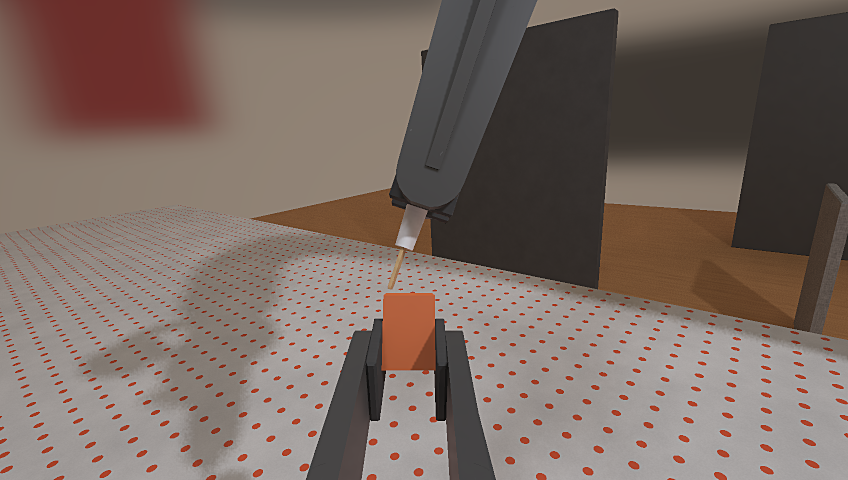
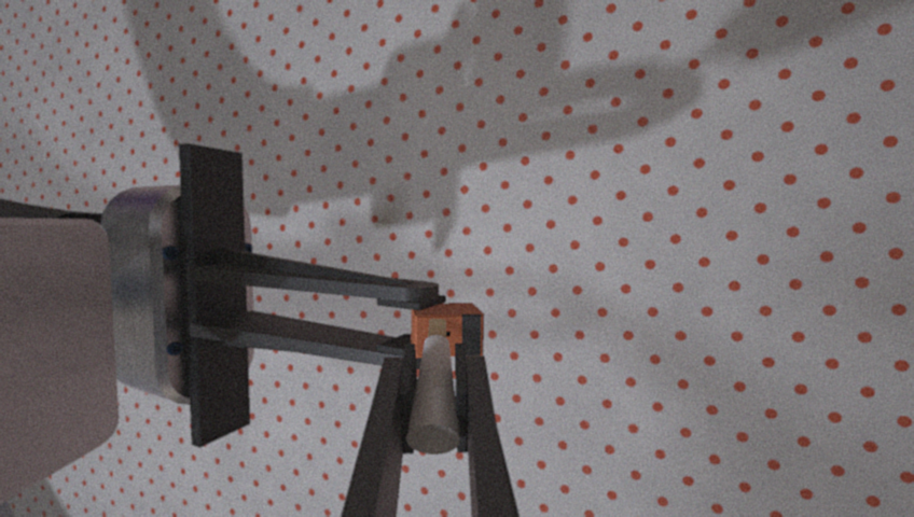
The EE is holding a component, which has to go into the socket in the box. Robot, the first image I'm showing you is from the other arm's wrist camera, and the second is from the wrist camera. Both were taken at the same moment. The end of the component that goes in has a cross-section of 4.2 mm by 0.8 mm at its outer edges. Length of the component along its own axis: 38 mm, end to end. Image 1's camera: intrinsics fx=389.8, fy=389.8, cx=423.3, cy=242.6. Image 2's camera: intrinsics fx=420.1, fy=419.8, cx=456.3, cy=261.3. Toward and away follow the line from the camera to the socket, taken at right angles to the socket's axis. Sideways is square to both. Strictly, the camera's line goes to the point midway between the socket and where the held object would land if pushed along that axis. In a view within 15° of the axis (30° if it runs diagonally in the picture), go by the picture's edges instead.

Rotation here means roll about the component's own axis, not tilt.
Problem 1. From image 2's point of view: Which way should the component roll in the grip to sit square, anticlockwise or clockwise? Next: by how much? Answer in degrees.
anticlockwise, 6°
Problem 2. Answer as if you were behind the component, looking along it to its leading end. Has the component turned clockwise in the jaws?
yes
